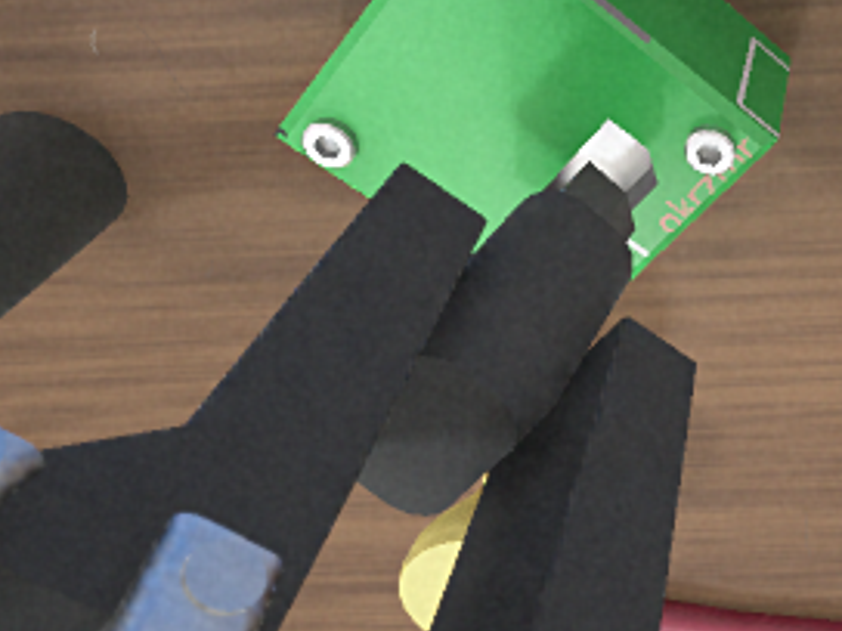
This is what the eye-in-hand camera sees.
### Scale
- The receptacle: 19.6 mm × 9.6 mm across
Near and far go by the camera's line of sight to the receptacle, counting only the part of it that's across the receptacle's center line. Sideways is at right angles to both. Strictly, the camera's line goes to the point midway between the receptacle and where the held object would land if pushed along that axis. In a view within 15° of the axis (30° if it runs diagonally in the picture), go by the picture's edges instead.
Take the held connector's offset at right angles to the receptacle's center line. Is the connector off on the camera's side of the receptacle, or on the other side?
the other side

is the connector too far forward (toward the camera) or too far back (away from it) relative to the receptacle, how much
too far back, 1.2 mm

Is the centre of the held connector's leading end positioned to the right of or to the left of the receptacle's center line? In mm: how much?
0.5 mm left

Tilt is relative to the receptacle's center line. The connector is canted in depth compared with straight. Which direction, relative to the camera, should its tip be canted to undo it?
Toward the camera

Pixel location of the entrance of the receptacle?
[593, 194]

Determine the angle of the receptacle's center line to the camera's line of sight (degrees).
35

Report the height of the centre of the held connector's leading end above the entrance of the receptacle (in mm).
7.8

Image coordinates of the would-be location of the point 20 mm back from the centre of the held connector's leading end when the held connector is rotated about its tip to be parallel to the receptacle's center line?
[529, 345]
